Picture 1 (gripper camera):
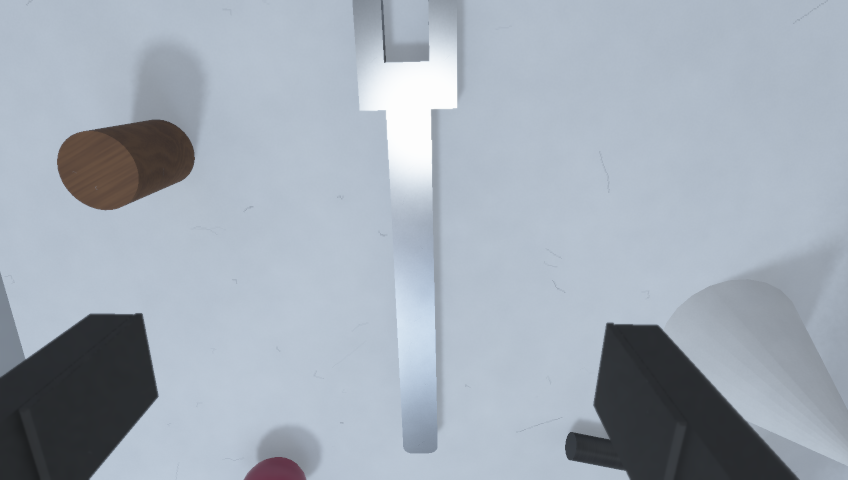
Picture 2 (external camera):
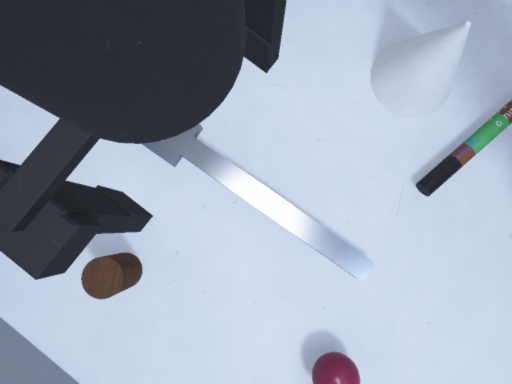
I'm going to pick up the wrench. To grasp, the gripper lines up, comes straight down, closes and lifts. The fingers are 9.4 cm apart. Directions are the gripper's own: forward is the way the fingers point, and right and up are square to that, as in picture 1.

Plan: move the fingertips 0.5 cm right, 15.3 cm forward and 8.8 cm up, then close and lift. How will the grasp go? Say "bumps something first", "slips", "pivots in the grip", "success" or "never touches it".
pivots in the grip
